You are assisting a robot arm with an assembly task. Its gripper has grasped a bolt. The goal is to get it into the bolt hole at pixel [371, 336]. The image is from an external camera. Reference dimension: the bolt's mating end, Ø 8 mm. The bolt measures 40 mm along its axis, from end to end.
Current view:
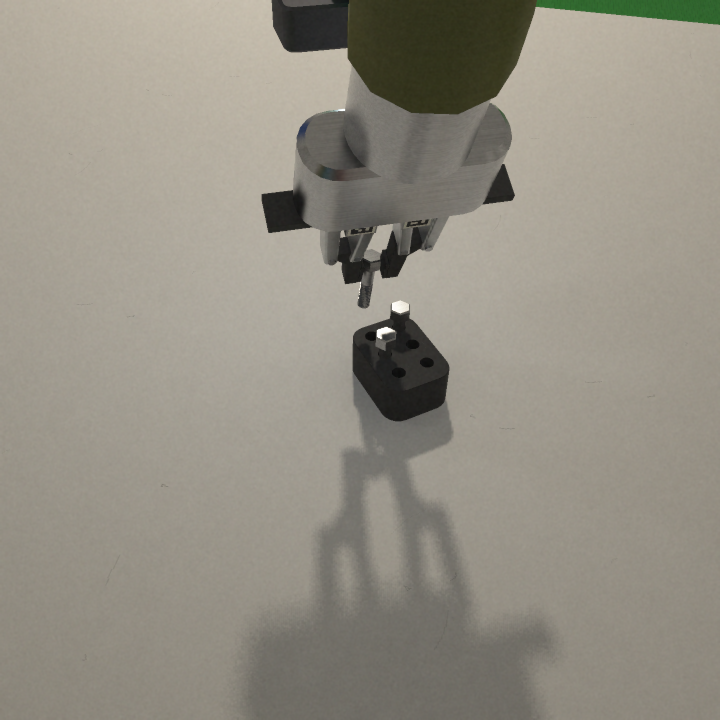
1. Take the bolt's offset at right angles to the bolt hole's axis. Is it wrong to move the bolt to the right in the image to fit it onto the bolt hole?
No
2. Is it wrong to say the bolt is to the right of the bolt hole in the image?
Yes
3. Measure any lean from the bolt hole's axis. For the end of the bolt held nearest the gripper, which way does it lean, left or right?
right
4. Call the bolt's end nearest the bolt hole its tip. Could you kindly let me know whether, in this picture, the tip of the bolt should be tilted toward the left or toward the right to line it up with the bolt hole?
The tip should be tilted toward the right.
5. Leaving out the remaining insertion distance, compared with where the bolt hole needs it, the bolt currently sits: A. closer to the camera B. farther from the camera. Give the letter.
B
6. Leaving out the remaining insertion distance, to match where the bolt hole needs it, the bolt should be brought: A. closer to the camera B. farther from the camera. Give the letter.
A
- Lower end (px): (363, 304)
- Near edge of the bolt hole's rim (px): (371, 340)
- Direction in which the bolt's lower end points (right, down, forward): [-0.12, 0.70, 0.71]
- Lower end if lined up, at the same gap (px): (372, 314)
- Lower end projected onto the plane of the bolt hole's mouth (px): (362, 326)
